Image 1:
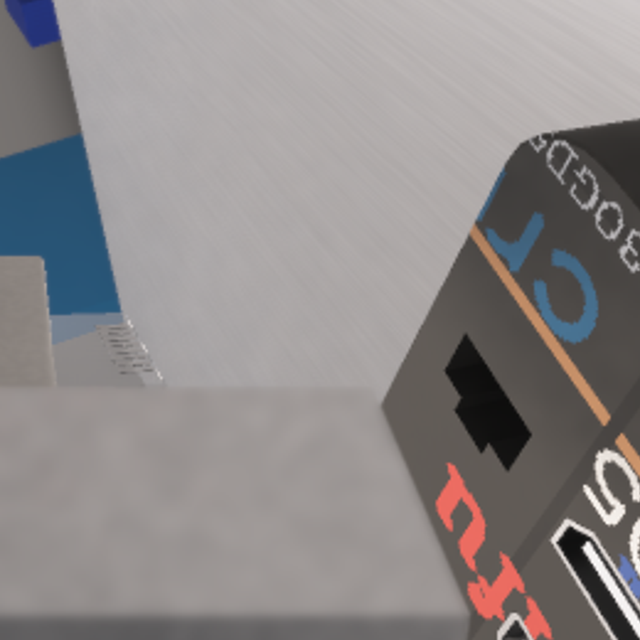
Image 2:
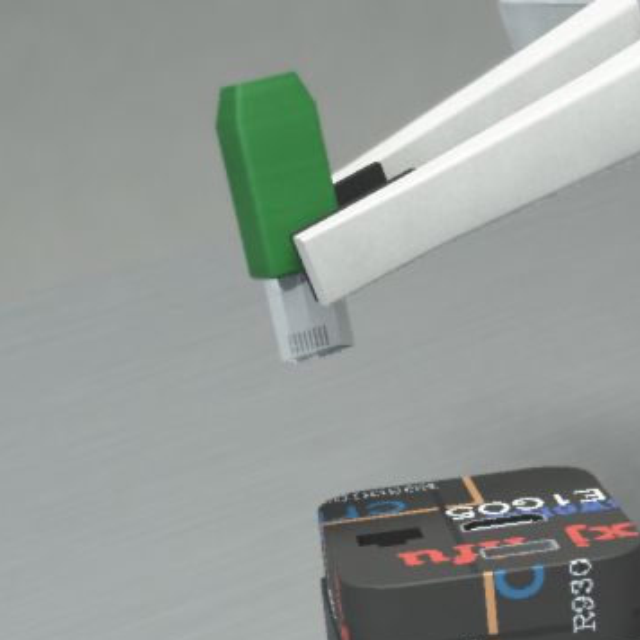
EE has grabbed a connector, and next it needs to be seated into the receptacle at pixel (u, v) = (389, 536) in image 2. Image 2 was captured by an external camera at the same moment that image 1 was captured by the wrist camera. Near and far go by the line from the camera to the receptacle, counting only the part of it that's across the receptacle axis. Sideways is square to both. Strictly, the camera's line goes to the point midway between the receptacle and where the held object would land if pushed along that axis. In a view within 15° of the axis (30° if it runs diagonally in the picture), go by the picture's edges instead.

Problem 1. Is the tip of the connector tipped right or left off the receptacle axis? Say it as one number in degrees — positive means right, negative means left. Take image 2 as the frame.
6
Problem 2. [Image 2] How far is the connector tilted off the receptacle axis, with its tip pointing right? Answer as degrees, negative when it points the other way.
6
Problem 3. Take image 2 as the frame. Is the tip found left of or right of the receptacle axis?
left
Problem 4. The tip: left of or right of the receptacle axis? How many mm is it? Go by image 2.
9 mm left
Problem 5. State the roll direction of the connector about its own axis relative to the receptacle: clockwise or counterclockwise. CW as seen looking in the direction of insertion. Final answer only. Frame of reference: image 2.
counterclockwise
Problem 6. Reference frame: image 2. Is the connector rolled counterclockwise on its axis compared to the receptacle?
yes
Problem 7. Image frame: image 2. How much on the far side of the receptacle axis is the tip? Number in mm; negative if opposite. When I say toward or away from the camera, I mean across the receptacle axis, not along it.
1
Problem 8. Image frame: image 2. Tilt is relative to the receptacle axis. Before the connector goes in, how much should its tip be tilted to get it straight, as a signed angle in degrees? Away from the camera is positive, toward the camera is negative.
+4°
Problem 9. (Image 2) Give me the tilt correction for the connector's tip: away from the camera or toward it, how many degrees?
Away from the camera, 4°
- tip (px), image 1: [140, 375]
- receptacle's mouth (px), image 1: [486, 401]
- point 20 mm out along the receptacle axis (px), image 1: [311, 439]
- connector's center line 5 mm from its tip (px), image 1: [92, 378]
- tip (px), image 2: [318, 353]
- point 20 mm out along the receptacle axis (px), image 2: [378, 430]
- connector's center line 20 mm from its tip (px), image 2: [293, 240]
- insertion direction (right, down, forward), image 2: [0.11, 0.92, 0.37]
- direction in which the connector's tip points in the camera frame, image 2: [0.22, 0.93, 0.29]
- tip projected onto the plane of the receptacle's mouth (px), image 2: [340, 540]
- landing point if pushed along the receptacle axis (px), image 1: [445, 316]
